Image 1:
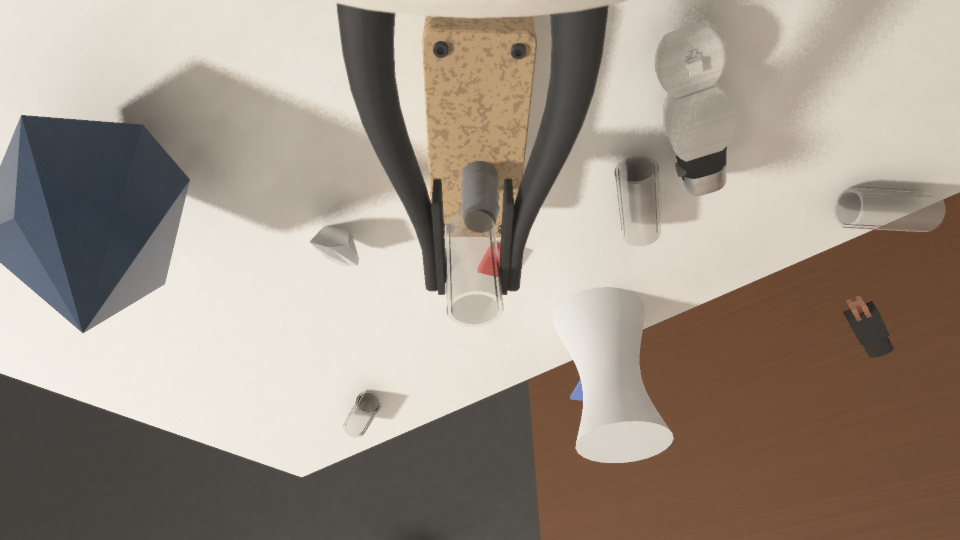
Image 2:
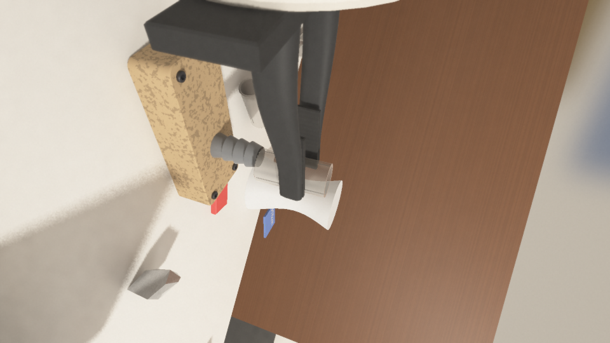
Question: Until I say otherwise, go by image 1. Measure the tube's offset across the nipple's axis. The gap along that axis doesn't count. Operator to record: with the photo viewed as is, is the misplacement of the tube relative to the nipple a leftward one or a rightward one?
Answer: Leftward
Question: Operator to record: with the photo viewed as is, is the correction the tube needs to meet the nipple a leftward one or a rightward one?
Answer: Rightward
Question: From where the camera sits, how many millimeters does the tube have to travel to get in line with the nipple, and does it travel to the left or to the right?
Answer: 3.5 mm, to the right
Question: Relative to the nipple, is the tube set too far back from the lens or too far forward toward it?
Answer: Too far back from the lens, 1.5 mm.
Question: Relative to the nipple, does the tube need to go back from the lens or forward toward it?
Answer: Forward toward the lens, 1.5 mm.
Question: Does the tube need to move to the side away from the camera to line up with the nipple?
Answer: No
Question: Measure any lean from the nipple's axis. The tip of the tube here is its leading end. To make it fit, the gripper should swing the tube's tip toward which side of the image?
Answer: Right
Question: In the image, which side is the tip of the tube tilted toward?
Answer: Left
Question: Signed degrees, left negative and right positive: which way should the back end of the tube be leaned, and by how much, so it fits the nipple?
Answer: -3°
